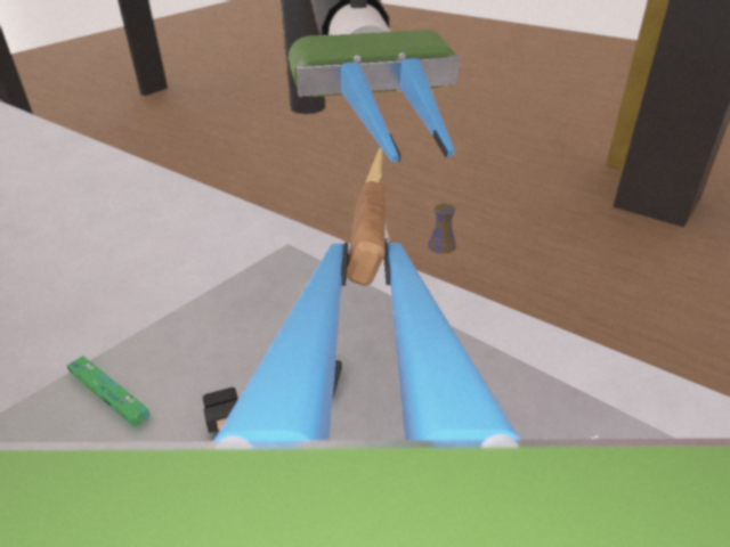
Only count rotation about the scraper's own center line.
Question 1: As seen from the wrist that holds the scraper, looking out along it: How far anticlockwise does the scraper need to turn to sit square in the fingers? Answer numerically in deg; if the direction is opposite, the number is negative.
22

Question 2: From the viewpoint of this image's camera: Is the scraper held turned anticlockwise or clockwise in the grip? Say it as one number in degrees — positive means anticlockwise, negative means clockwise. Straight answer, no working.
-22

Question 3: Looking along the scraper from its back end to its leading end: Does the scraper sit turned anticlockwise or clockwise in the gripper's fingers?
Clockwise
